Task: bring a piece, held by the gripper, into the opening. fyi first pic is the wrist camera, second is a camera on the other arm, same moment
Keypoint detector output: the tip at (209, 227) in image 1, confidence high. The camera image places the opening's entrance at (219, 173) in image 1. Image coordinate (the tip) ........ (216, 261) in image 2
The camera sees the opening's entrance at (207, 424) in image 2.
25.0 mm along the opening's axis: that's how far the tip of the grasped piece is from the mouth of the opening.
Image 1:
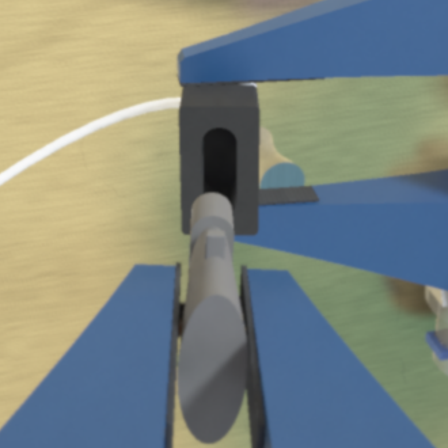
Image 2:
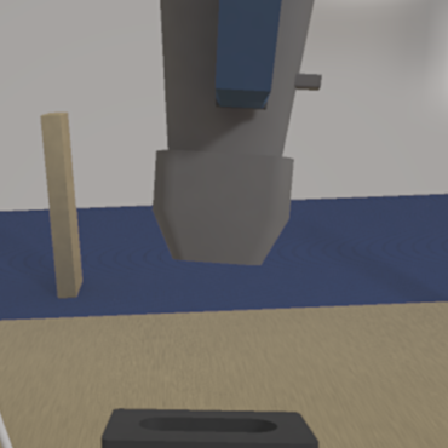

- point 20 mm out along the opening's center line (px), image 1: (218, 218)
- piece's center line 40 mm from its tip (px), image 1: (212, 369)
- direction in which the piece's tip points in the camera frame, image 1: [0.02, -0.28, 0.96]
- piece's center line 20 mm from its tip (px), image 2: (226, 128)
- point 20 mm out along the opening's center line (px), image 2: (210, 295)
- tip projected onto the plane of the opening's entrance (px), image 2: (213, 421)
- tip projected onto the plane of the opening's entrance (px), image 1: (211, 169)
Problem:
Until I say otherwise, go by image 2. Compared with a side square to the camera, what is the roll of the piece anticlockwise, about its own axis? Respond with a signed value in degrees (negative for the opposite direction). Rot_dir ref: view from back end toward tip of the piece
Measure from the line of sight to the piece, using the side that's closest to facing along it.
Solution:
-1
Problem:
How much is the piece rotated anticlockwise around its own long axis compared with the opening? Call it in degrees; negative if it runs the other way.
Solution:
-4
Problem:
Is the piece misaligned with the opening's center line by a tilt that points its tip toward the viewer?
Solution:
no
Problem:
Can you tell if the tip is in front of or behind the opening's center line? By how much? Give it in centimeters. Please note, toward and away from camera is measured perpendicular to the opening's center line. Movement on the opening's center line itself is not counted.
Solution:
behind, 0.18 cm
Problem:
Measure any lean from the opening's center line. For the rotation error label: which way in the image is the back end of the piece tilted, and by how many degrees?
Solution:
Right, 3°
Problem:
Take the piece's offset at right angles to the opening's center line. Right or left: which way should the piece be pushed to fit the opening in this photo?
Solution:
It should be pushed to the left.
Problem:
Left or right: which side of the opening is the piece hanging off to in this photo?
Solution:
right
